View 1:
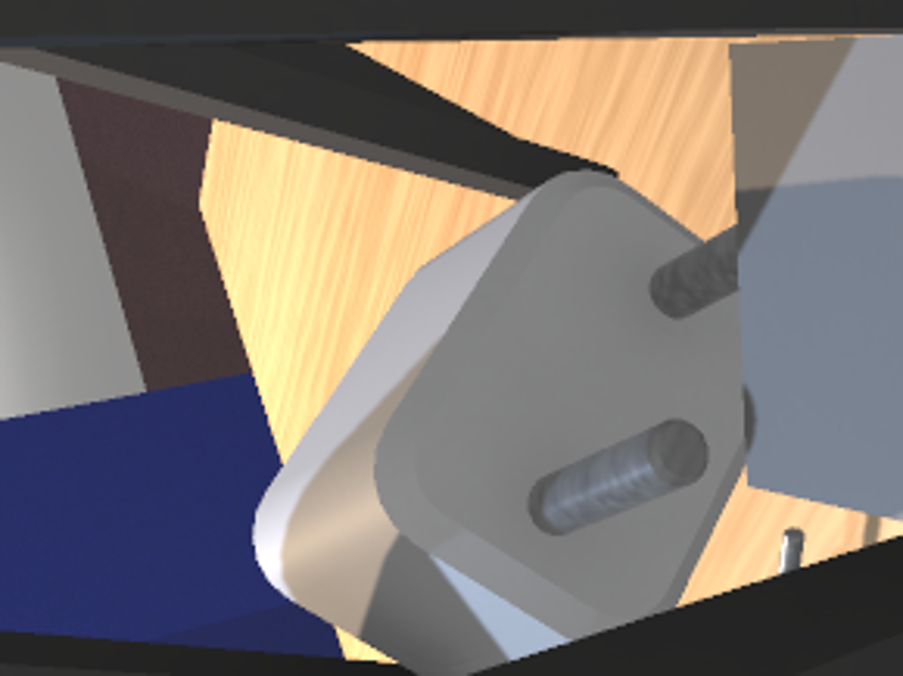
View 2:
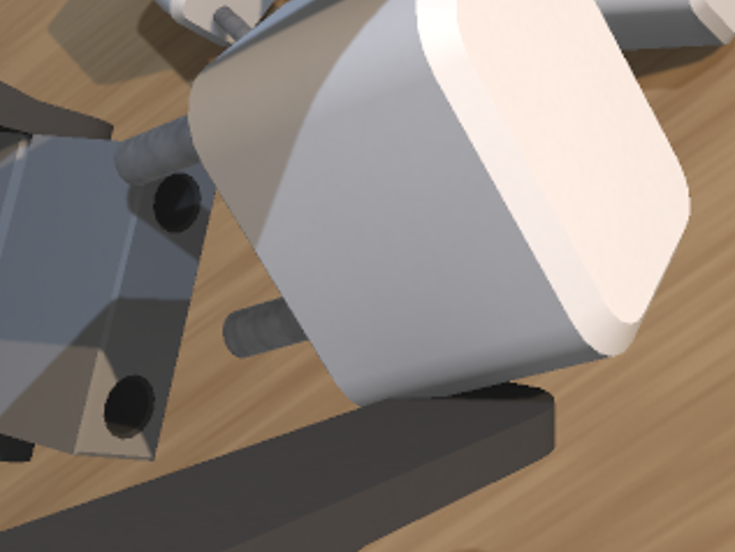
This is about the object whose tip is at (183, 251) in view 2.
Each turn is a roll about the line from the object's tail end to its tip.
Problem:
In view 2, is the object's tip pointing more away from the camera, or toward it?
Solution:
away
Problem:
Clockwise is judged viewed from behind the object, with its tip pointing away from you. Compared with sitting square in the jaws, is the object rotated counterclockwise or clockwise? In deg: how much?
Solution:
counterclockwise, 23 deg
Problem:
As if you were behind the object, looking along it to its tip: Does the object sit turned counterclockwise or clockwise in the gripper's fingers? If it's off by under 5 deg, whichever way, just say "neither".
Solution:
counterclockwise
